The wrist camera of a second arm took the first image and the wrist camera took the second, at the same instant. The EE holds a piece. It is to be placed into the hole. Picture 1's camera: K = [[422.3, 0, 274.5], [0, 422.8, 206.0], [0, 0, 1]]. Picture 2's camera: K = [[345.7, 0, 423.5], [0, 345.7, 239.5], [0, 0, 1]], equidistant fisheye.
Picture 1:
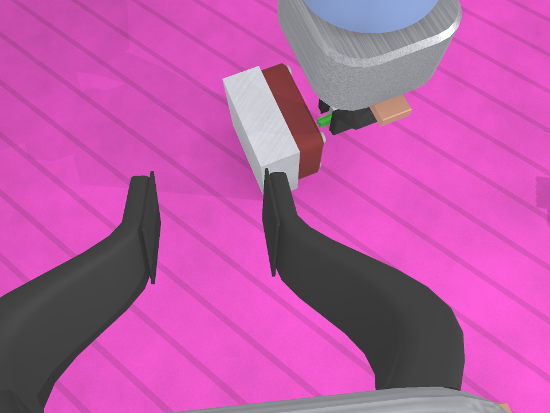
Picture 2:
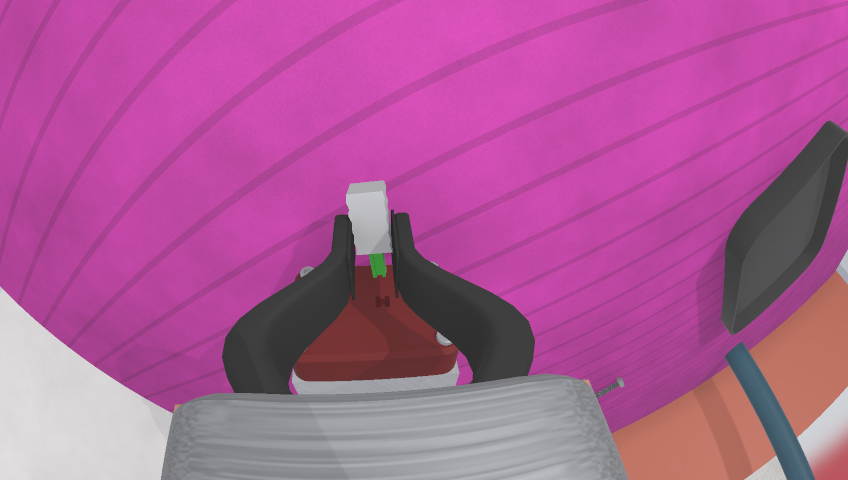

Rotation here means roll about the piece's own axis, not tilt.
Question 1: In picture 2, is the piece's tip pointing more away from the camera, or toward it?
Away
